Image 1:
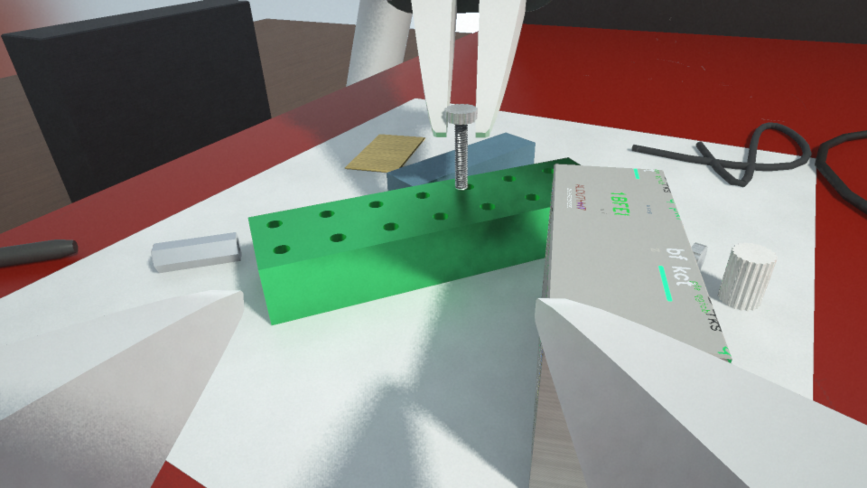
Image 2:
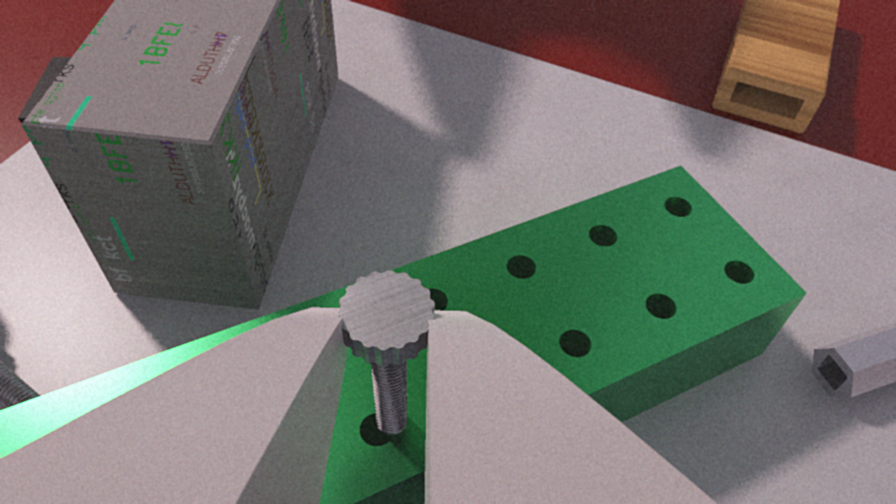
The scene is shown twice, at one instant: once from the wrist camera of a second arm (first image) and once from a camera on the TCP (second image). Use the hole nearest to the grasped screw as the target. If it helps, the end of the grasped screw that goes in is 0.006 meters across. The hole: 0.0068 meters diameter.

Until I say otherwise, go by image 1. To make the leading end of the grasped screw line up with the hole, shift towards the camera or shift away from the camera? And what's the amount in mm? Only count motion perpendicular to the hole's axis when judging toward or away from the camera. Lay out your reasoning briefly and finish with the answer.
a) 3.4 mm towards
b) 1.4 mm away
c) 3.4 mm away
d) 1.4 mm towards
Image 1: tip at (461, 187), hole at (467, 186)
Image 2: tip at (391, 420), hole at (377, 429)
Let g be the gap along the axis, d the offset away from image 1's camera, and s the offset to the right in image 1
s ≈ -2.7 mm
In image 1 it looks -0.3 mm out along the axis: 0.9 g + 0.43 d = -0.3
In image 2 it looks 1.2 mm out along the axis: 0.43 g - 0.9 d + 0.09 s = 1.2
Solving: g = 0.4 mm, d = -1.4 mm
Final answer: b
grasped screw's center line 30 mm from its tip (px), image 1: (461, 125)
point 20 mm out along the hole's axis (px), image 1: (467, 146)
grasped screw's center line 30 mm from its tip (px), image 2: (387, 335)
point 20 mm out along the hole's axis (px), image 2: (372, 376)
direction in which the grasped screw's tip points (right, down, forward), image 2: [-0.04, 0.63, 0.77]
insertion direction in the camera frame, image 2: [-0.04, 0.63, 0.77]
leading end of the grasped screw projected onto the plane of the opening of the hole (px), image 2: (391, 421)
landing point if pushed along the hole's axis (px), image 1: (461, 188)
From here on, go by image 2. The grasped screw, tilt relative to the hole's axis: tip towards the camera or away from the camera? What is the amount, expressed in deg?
0 degrees
